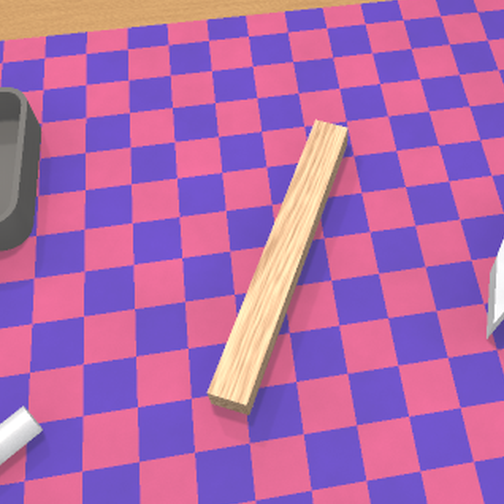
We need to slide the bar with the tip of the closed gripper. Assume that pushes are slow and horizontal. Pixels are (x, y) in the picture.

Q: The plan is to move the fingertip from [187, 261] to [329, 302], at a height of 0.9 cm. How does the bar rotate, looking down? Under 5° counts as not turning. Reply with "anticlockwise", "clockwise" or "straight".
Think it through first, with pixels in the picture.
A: In the picture, it goes mostly right.
The center of mass is at [285, 253].
The push's line passes below the center of mass.
Pushing right, below the center of mass, turns it counterclockwise.
Answer: anticlockwise
